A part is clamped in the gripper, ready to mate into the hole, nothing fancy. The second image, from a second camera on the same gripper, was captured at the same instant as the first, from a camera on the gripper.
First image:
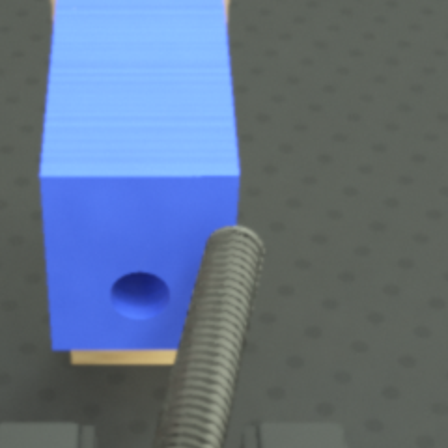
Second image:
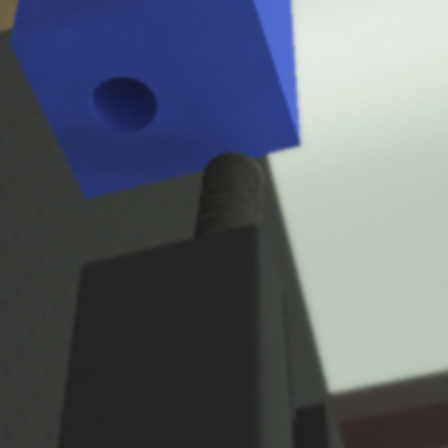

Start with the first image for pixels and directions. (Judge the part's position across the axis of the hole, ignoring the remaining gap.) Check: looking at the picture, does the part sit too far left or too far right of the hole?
Too far right
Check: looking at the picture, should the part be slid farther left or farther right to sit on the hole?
Farther left
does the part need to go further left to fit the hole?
yes
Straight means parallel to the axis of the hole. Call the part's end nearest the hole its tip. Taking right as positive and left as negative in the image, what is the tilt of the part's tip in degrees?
11°
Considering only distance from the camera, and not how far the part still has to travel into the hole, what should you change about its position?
Move it farther from the camera
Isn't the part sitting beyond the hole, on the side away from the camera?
No
